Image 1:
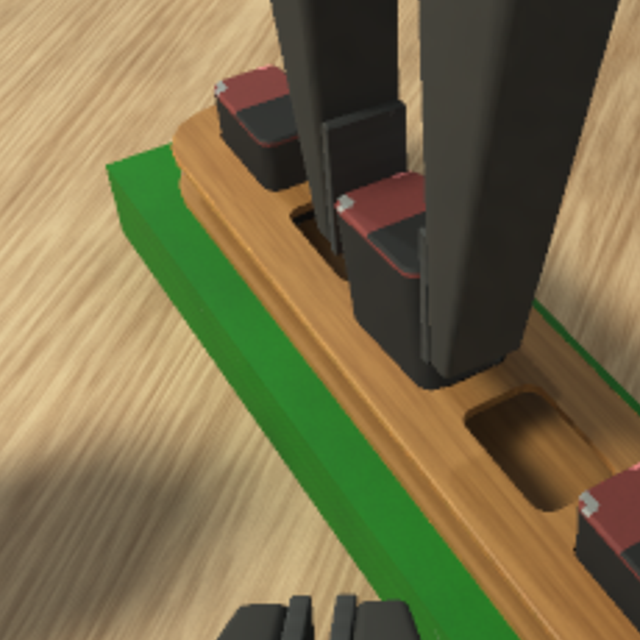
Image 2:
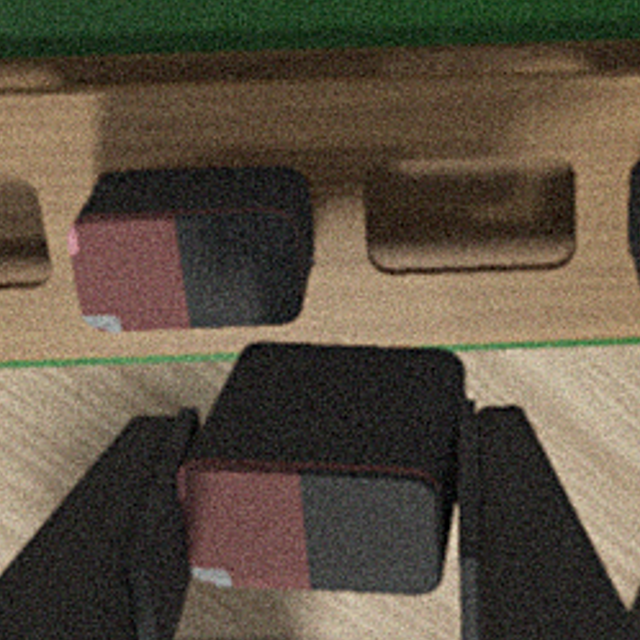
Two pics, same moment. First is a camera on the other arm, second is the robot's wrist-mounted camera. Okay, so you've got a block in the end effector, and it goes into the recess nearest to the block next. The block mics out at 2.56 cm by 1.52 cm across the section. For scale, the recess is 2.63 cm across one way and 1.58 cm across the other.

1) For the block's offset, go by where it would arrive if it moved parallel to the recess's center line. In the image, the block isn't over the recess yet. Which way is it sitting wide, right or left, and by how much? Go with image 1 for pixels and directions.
Left, 17 mm
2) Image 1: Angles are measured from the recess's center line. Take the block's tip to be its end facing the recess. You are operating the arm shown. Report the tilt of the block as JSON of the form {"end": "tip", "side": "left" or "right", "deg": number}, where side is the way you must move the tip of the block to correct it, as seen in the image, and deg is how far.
{"end": "tip", "side": "left", "deg": 3.5}
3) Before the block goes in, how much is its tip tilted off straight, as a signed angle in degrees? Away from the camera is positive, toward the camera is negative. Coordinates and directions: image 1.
-6.0°
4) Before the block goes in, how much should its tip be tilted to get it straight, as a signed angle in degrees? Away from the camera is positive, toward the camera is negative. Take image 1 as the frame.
+6.0°
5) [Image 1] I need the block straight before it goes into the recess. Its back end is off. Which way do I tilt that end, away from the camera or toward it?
Toward the camera.
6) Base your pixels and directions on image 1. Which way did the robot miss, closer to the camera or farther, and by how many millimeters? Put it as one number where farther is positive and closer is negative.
+5 mm
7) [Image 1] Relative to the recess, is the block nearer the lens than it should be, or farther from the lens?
Farther
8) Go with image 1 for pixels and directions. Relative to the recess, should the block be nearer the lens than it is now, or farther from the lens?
Nearer
